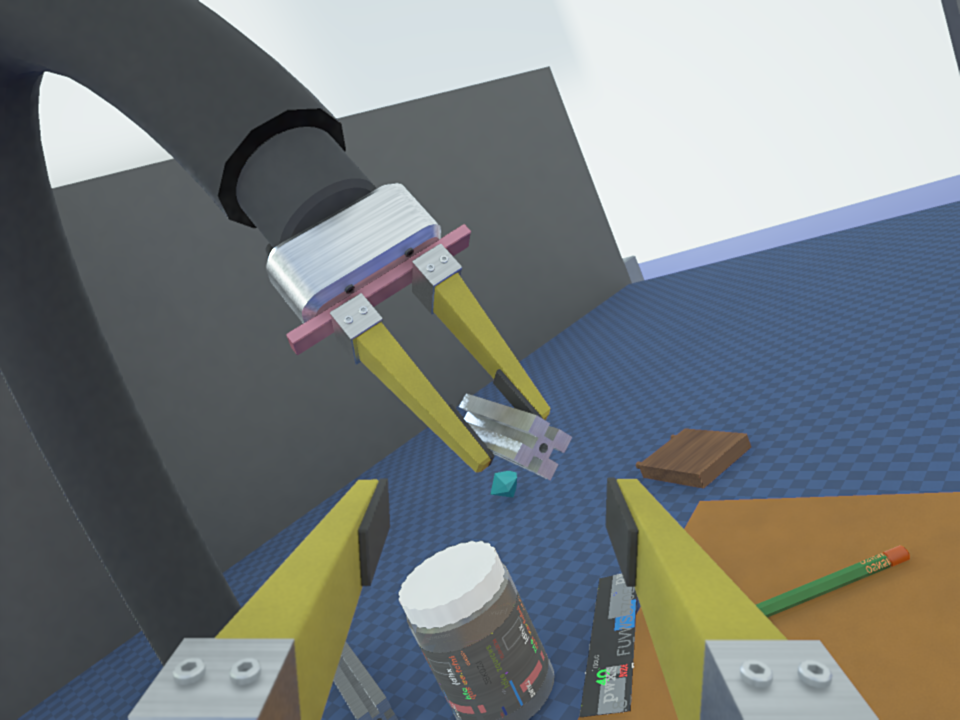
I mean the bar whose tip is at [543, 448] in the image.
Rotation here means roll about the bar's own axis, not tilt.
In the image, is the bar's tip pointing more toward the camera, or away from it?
Toward
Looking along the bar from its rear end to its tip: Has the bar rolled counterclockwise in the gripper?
No
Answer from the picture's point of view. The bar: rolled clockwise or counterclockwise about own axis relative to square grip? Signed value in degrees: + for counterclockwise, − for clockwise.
+28
